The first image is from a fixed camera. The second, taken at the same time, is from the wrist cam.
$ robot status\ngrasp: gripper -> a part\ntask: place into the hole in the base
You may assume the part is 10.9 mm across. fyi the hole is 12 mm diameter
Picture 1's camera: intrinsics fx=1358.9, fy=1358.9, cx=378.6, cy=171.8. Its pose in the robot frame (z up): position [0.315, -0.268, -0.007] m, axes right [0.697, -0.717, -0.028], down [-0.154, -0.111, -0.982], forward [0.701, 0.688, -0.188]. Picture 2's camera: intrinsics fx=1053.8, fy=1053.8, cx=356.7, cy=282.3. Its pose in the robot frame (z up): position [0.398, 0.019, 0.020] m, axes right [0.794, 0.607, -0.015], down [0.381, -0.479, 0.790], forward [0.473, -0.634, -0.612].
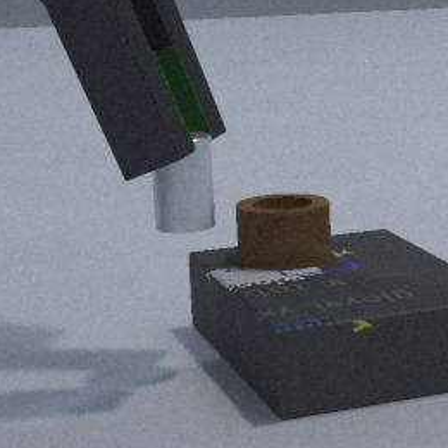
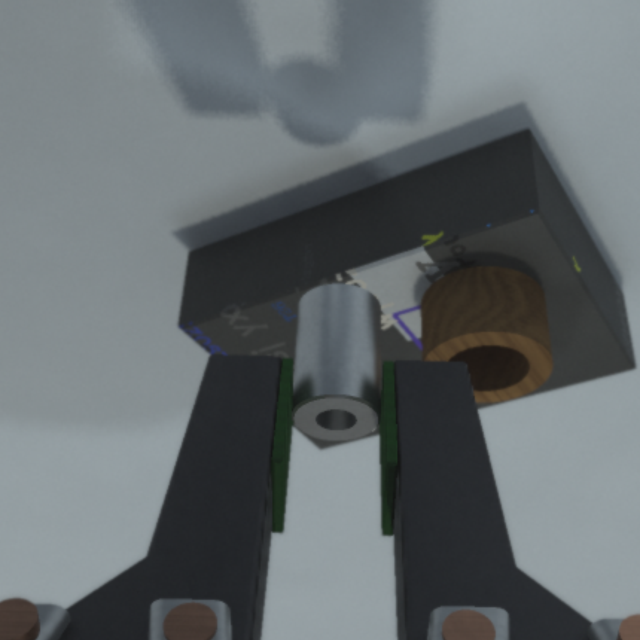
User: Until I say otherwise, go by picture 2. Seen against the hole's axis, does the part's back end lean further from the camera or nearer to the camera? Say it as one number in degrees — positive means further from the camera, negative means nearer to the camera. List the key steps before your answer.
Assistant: If it were straight, the part would be seen about 54° from end-on
It's seen about 54° from end-on
Its back end leans 54 - 54 = 0°
=> 0
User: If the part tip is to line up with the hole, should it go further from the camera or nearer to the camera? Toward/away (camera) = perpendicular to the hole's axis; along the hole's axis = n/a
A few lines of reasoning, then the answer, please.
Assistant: Picture 2: leading end at [339, 309], hole at [487, 369]
Picture 1: leading end at [185, 226], hole at [282, 203]
Let g be the gap along the axis, d the offset away from picture 2's camera, and s the offset to the right in picture 2
s ≈ -19.9 mm
In picture 2 it looks -9.0 mm out along the axis: 0.84 g + 0.54 d + 0.04 s = -9.0
In picture 1 it looks -17.9 mm across the axis (right is positive): 0.99 d + 0.14 s = -17.9
Solving: g = 0.0 mm, d = -15.3 mm
=> further
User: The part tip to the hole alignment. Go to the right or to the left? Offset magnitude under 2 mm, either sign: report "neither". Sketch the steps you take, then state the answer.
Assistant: Leading end at [339, 309], hole at [487, 369]
Gap along the axis ≈ 0.2 mm
Pushed straight in, it lands at [339, 308]
Its miss has a component of 145.8 px to the left
Scale that way ≈ 7.32 px/mm
Offset = 145.8 / 7.32 = 19.9 mm
=> right
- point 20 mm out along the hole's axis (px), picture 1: [278, 102]
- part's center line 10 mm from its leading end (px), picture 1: [182, 172]
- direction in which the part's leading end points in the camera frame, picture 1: [0.03, 0.98, 0.19]
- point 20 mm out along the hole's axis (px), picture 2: [496, 497]
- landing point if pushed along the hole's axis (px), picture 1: [185, 227]
